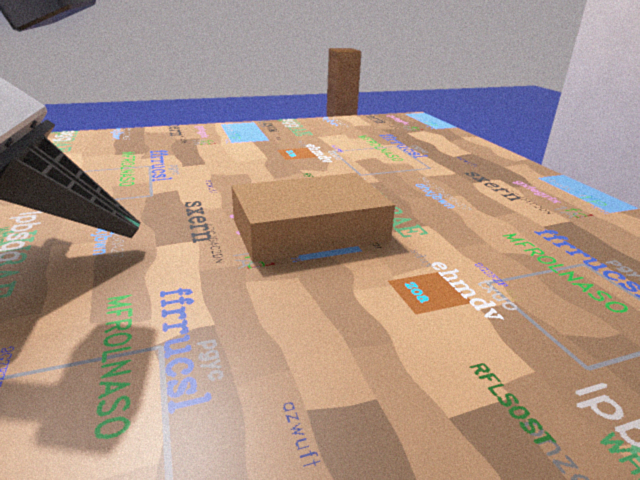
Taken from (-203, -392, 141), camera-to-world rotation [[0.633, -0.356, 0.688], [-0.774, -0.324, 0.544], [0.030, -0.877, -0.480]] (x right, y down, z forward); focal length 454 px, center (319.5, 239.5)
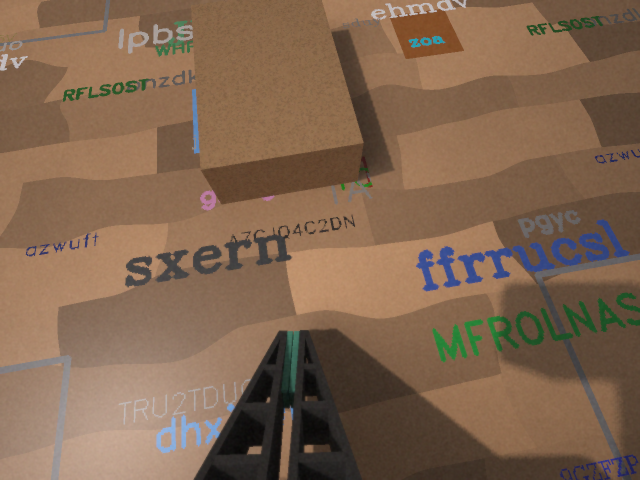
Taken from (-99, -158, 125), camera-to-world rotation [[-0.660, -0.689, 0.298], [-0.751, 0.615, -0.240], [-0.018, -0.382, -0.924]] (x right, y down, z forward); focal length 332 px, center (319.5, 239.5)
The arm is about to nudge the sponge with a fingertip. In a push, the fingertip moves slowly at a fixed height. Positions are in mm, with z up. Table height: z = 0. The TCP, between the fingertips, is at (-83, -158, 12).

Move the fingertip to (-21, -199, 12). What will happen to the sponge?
It slides along with almost no turn.

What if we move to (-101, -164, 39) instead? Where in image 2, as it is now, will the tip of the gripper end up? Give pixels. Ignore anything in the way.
(353, 364)

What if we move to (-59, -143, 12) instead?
(215, 313)

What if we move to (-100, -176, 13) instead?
(371, 340)

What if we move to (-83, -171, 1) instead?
(324, 317)
